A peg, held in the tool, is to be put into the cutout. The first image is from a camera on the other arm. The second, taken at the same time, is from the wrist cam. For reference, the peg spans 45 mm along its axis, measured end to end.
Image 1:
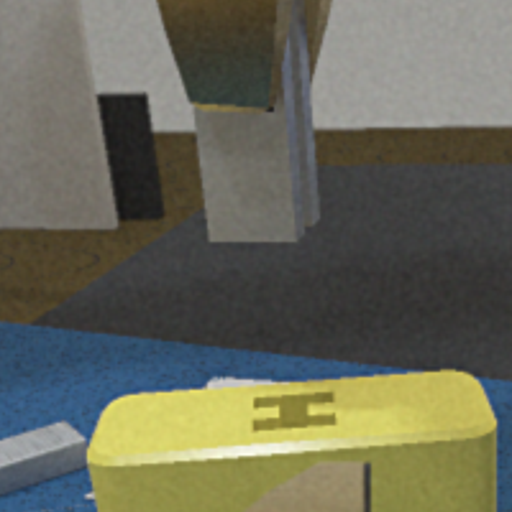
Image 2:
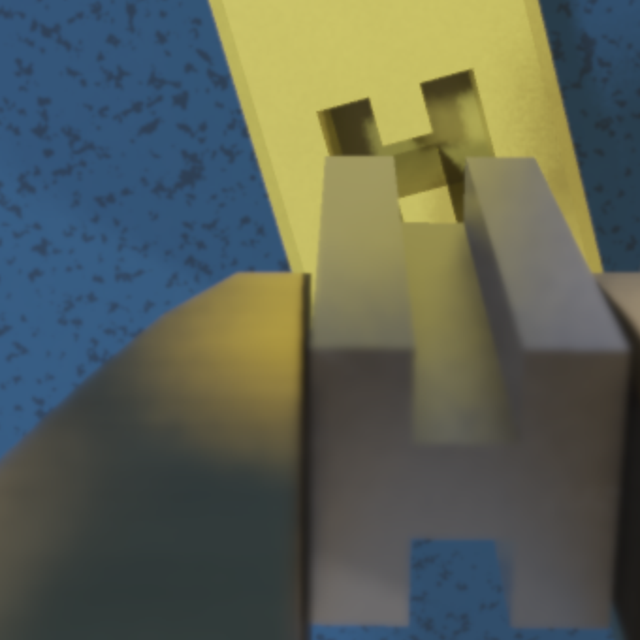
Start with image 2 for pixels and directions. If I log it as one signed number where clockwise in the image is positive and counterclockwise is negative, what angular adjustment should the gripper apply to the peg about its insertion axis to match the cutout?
-16.1°
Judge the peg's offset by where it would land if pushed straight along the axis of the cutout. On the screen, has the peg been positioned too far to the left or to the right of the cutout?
It has been positioned too far to the left.
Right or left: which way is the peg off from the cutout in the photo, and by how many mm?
Left, 0.7 mm
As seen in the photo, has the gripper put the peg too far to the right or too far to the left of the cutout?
It has put it too far to the left.
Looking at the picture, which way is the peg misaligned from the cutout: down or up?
Up
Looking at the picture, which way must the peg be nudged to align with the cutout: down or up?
Down
